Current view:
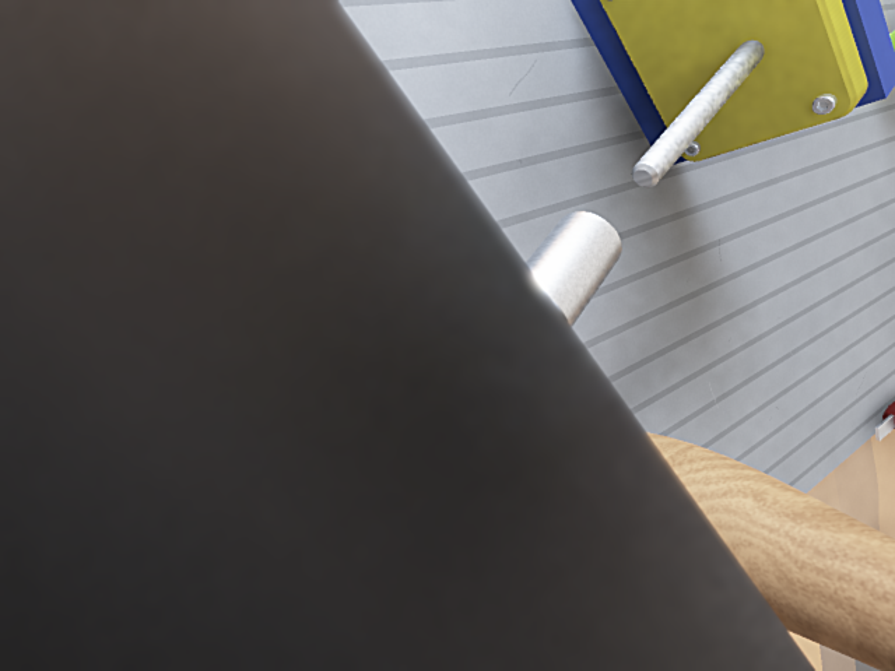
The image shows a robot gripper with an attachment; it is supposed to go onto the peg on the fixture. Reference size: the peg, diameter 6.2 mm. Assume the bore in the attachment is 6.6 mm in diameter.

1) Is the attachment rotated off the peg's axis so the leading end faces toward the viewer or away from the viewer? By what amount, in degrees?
9° away

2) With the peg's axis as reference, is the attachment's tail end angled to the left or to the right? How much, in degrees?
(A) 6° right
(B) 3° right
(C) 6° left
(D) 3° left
B

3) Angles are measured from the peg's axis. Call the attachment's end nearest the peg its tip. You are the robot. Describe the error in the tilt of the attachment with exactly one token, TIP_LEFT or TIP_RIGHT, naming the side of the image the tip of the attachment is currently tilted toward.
TIP_LEFT

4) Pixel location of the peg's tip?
(642, 178)

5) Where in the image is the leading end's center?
(588, 240)

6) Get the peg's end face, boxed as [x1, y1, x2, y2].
[633, 169, 652, 186]

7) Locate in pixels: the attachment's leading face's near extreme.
(606, 219)

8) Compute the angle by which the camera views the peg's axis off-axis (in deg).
46

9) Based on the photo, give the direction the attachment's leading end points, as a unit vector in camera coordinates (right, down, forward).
[0.59, -0.70, 0.40]

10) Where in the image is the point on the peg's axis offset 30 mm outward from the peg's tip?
(562, 271)

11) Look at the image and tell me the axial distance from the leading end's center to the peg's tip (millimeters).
20.7

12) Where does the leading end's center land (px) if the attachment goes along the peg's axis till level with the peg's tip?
(642, 178)
